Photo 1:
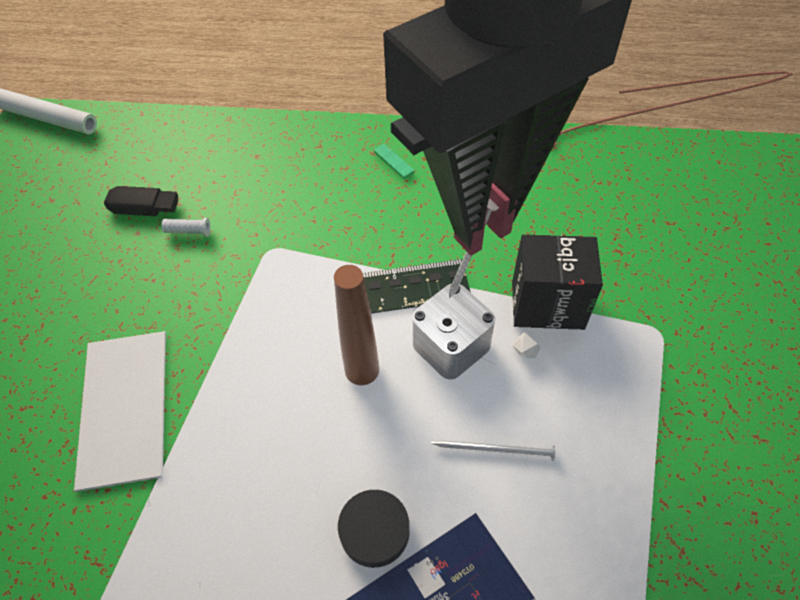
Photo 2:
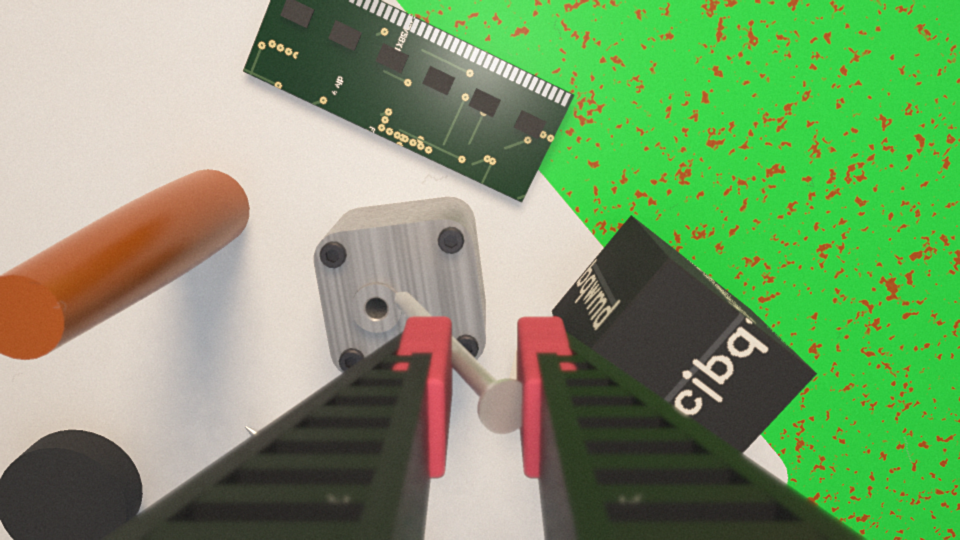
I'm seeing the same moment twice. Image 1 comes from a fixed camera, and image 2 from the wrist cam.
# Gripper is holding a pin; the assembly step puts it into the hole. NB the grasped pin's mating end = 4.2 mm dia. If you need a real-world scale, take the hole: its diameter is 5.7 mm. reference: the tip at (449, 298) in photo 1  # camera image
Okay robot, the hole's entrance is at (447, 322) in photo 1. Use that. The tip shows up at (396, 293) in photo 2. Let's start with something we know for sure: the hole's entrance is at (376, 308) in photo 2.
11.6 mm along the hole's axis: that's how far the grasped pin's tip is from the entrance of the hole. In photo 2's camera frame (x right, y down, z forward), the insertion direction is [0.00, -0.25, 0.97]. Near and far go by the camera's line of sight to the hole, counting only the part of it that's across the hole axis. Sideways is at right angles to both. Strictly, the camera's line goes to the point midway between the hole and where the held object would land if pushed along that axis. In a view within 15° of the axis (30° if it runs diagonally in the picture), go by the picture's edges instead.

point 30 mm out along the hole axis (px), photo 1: (449, 294)
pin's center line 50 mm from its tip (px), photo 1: (477, 235)
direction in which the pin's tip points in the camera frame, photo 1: [-0.25, 0.69, 0.68]
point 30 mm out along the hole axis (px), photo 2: (359, 349)
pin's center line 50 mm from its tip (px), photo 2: (462, 362)
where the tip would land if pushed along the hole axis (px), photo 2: (401, 280)
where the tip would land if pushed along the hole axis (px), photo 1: (448, 308)

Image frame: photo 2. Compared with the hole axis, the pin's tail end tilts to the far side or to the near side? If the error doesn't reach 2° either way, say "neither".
near side

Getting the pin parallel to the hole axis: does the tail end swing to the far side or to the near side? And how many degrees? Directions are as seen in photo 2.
far side, 8.3°

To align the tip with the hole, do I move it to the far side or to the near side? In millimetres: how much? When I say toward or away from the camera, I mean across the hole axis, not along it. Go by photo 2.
far side, 9.3 mm

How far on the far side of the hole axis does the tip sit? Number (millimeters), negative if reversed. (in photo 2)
-9.3
